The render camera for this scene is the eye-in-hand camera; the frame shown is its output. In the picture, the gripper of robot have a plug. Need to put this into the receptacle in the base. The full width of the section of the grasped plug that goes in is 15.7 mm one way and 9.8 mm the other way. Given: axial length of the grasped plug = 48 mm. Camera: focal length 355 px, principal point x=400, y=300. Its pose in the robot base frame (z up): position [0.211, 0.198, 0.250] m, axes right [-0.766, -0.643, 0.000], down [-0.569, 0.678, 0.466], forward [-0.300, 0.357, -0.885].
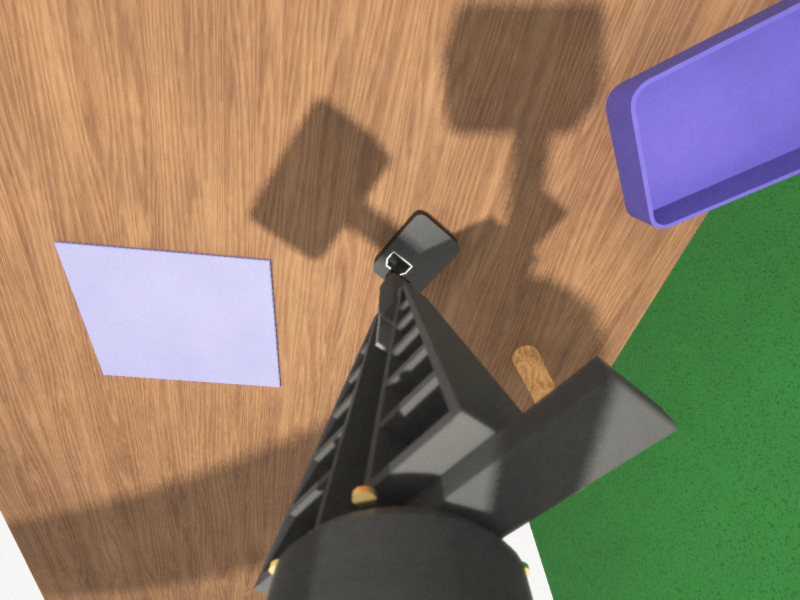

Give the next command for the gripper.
Move the plug 0.9 mm right and 0.8 mm to the far side. Then push it straight in.
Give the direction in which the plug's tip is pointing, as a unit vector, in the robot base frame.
[0.00, 0.04, -1.00]
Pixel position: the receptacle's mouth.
x=397, y=264
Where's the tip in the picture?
x=396, y=280
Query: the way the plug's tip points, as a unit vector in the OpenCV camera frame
[-0.03, -0.44, 0.90]
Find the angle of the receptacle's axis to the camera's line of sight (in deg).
22°
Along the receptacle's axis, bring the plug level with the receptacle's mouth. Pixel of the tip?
x=396, y=263
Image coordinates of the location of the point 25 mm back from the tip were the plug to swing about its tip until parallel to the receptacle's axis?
x=395, y=298
